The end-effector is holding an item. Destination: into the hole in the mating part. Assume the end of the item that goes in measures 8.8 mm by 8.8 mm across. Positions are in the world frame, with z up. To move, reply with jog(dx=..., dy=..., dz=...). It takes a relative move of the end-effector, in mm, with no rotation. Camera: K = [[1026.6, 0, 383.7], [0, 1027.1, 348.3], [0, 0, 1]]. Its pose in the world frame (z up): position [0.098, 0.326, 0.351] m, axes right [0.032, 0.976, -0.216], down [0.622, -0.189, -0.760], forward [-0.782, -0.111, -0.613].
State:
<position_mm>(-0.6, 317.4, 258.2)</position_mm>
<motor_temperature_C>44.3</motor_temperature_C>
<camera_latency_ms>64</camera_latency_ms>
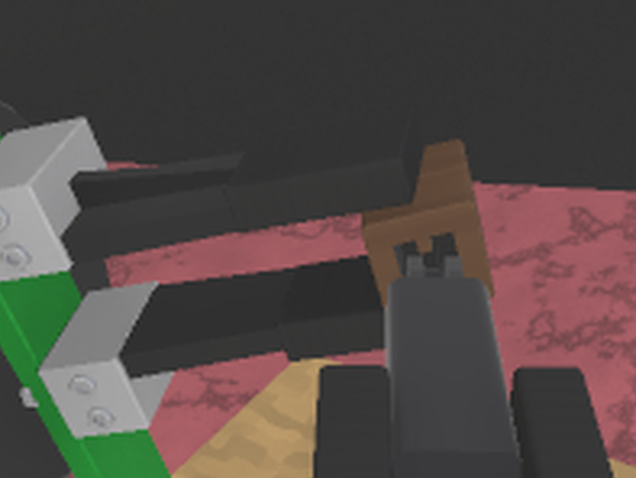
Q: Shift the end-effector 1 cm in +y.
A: jog(dx=0.0, dy=10.0, dz=0.0)
